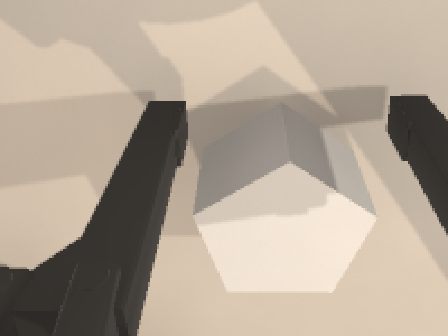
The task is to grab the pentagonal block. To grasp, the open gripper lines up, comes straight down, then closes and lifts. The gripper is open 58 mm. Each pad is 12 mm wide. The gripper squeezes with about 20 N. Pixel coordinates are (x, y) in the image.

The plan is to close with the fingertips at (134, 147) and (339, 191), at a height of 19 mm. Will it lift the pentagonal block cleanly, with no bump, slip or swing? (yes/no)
no
